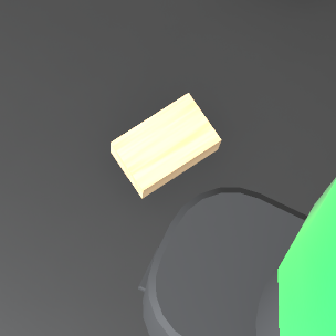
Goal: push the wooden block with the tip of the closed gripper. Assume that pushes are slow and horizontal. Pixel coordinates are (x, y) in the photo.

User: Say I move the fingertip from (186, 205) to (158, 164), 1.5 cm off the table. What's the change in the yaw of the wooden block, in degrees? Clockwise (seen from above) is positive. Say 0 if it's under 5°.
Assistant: 30
